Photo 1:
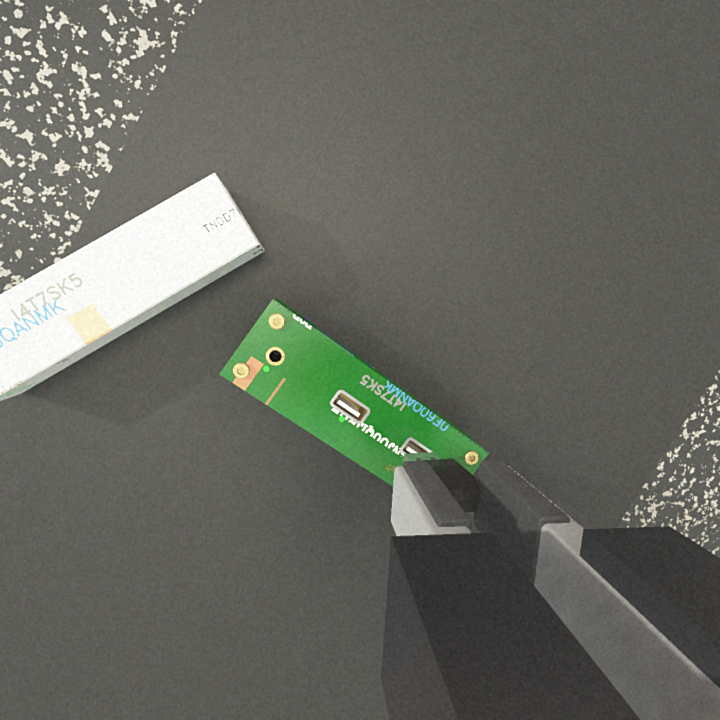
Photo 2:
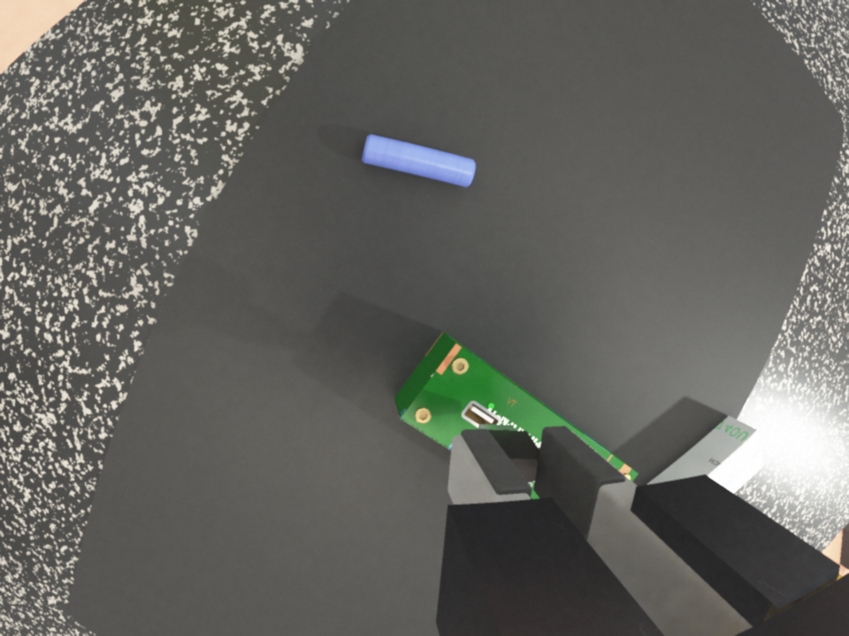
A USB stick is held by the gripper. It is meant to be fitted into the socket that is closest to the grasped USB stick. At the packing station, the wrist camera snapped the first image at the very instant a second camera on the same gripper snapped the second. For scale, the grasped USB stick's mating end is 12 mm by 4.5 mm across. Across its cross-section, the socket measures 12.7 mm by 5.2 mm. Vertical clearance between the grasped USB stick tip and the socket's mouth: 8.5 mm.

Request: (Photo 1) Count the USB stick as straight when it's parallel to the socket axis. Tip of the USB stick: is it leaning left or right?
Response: Left.
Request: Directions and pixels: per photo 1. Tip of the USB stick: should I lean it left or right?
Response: Right.
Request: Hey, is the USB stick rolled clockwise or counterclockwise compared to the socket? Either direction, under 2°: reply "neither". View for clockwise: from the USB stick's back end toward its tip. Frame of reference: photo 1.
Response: Counterclockwise
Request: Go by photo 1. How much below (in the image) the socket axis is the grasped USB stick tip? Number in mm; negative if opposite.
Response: -2
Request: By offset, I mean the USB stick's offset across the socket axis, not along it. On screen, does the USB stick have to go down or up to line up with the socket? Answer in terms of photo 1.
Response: Down
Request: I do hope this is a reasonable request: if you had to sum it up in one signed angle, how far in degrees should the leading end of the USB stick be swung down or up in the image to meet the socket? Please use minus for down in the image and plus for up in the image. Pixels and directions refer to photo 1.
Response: -2°
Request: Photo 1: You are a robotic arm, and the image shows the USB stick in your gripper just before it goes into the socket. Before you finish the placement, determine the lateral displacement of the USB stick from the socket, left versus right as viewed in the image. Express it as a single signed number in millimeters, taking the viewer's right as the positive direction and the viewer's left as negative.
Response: -2 mm
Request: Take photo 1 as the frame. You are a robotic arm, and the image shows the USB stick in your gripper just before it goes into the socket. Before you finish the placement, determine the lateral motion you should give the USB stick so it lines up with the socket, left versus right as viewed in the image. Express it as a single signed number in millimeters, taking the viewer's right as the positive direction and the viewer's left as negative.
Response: +2 mm
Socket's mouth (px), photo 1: (418, 453)
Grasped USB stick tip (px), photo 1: (418, 458)
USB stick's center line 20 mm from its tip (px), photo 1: (442, 483)
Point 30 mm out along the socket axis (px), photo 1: (444, 488)
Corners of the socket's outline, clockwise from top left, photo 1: (410, 439), (435, 456), (427, 467), (401, 450)
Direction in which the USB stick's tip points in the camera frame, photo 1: [-0.28, -0.17, 0.95]
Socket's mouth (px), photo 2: (481, 417)
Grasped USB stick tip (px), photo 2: (495, 430)
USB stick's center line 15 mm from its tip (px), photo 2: (503, 447)
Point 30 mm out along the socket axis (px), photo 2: (508, 453)
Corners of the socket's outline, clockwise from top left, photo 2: (472, 402), (499, 420), (490, 432), (463, 414)
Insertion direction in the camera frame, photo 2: [-0.16, -0.15, 0.98]
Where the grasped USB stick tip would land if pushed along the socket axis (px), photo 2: (488, 421)
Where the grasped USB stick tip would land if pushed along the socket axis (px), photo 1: (412, 449)
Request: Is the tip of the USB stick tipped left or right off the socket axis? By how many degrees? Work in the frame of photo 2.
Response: 7° right
